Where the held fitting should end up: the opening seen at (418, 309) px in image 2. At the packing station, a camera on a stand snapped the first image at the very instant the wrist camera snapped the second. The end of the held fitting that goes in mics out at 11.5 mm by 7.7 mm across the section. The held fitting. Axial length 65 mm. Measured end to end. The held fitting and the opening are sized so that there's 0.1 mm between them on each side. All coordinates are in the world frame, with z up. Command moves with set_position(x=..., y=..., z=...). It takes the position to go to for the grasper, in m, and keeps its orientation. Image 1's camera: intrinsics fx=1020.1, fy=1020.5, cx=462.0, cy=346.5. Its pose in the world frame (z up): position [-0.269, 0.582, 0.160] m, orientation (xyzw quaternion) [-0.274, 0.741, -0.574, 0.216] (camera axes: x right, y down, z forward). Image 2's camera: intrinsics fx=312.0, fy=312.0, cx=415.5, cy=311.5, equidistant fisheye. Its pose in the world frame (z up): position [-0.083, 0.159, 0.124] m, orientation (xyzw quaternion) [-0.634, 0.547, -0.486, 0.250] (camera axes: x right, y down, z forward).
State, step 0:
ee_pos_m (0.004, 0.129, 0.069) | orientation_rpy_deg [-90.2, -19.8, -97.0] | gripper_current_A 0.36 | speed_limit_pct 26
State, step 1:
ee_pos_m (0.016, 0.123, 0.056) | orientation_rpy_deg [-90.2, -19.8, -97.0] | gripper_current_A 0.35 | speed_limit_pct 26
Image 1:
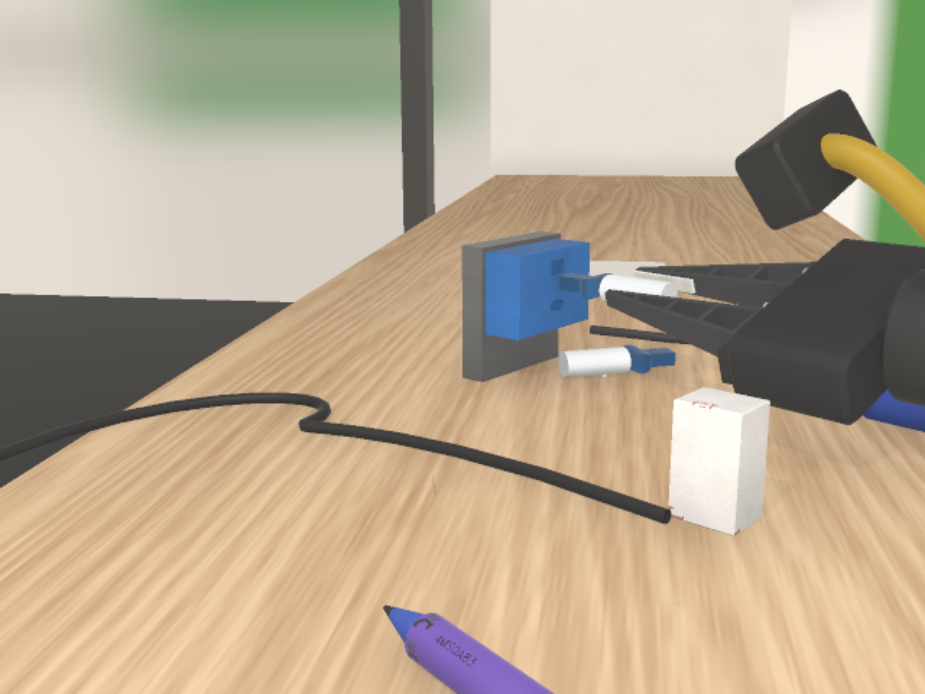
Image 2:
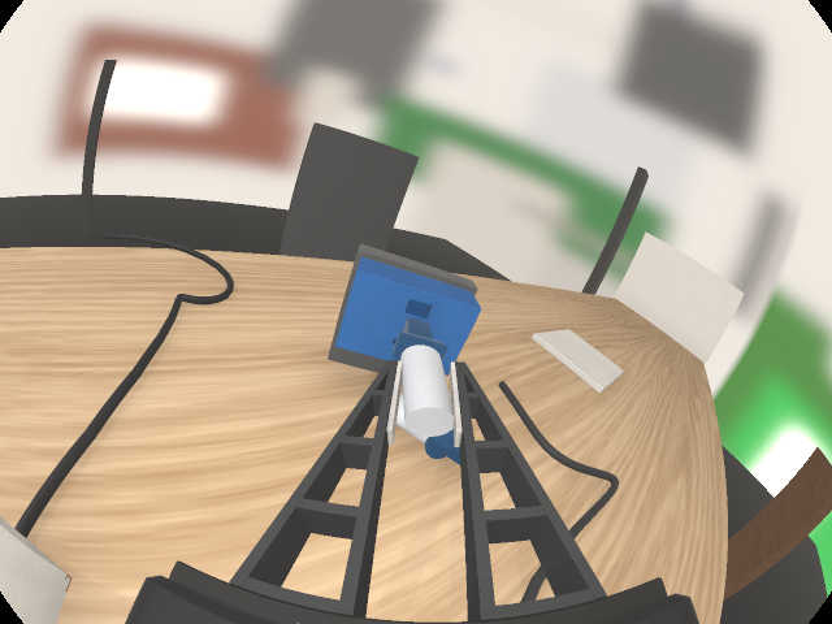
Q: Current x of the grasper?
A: 0.016

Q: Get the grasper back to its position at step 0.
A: set_position(x=0.004, y=0.129, z=0.069)
